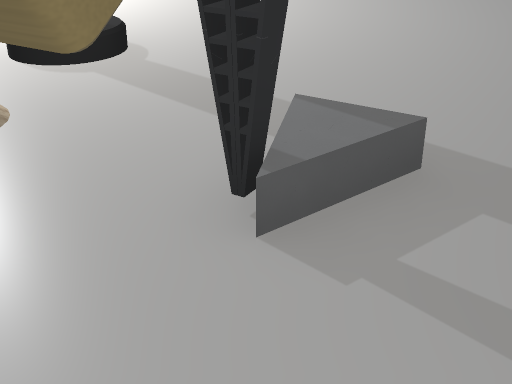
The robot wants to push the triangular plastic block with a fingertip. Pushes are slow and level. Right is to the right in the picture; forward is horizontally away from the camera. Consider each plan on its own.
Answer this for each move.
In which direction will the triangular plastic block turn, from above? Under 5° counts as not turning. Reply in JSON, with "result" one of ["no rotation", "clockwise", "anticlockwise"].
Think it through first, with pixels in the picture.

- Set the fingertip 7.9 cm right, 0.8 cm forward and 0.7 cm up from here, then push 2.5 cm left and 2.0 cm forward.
Center of mass: [328, 151]
Path: [432, 165] to [366, 147]
Looking along the push, its line passes 1.3 cm right of the center of mass.
Pushing on the right turns it counterclockwise.
Answer: {"result": "anticlockwise"}

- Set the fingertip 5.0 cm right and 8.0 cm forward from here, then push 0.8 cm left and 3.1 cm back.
Center of mass: [328, 151]
Path: [342, 122] to [334, 144]
The line of the push goes through the center of mass.
That leaves almost no lever to turn it.
Answer: {"result": "no rotation"}
